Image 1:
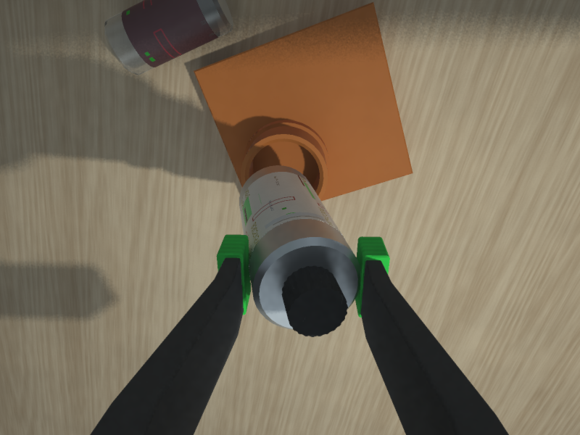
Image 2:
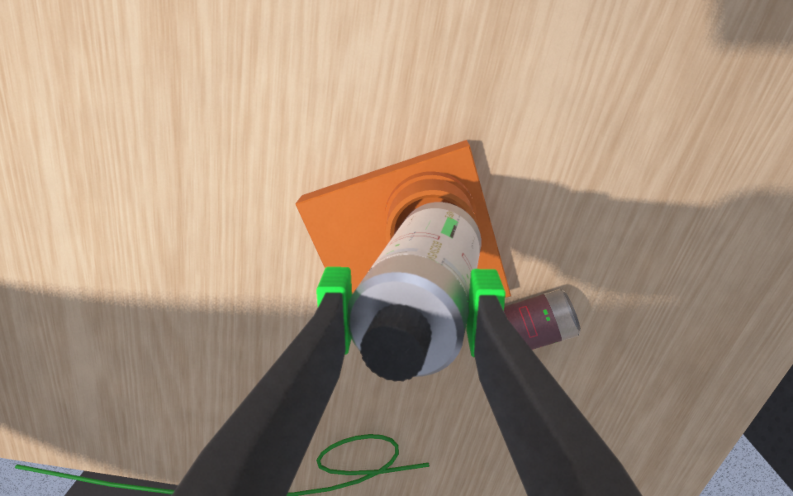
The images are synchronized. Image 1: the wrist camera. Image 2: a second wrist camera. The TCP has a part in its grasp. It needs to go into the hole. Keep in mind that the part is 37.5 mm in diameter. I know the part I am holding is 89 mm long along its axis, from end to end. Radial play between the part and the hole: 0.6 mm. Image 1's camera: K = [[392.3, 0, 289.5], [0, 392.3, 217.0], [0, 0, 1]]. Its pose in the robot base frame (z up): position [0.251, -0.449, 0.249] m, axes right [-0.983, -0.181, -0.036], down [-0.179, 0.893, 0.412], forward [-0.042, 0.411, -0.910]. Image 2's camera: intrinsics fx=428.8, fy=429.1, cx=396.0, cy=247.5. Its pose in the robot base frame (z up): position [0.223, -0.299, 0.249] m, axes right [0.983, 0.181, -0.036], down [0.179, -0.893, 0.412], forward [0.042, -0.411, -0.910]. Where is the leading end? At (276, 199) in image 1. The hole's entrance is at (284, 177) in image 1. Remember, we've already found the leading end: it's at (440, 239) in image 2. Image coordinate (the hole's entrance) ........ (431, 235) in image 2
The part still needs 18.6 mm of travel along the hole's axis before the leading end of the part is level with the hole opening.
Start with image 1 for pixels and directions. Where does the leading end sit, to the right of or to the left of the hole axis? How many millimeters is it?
left, 2.1 mm
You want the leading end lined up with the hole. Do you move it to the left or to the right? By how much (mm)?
right, 2.1 mm
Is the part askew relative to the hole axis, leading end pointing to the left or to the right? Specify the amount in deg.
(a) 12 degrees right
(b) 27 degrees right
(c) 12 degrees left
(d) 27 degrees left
c
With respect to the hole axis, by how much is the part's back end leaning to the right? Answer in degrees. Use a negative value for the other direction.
12
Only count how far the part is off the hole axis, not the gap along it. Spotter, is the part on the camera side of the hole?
No
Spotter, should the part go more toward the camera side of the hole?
Yes
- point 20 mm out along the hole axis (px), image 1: (282, 190)
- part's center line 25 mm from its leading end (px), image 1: (284, 221)
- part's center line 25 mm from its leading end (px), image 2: (431, 261)
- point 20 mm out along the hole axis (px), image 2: (433, 251)
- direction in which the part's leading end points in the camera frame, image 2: [0.25, -0.38, 0.89]
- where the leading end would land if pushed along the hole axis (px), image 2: (438, 225)
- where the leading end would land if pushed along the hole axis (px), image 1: (278, 187)
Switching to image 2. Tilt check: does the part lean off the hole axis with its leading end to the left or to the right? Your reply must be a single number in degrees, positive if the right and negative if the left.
12
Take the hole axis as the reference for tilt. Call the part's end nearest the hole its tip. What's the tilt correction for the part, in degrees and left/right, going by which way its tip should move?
12° left
